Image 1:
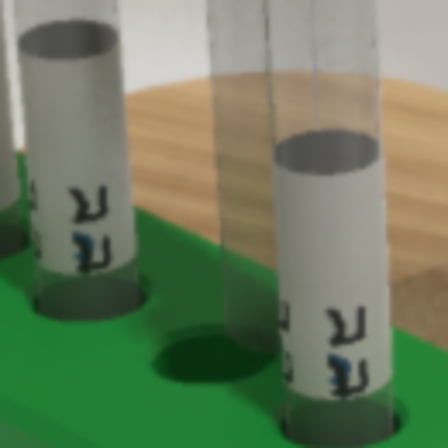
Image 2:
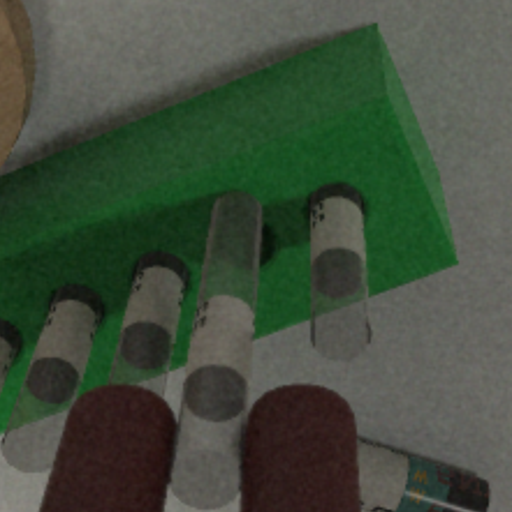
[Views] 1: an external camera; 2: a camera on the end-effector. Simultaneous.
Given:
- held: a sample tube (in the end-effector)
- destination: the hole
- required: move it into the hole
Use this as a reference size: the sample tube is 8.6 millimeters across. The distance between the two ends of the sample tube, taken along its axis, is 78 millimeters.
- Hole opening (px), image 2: [247, 245]
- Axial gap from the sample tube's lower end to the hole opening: 0.2 mm
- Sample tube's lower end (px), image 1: [277, 331]
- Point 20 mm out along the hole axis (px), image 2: [241, 299]
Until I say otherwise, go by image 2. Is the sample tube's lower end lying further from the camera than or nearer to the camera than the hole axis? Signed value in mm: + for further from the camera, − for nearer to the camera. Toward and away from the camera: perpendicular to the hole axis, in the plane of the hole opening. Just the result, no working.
-6.1
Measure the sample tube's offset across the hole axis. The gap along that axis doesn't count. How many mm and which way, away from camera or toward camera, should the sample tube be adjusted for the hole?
6.1 mm away from the camera.
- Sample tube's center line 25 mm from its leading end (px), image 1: [262, 55]
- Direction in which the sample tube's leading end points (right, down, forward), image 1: [0.04, 0.86, 0.51]
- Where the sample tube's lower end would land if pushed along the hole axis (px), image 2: [238, 211]
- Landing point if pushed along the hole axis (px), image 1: [277, 333]
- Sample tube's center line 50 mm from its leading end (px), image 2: [219, 360]
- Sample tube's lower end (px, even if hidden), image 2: [237, 212]
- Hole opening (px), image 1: [210, 353]
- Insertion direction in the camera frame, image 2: [0.00, -0.44, 0.90]
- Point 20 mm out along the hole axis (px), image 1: [196, 133]
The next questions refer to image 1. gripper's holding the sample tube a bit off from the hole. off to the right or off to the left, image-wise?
to the right
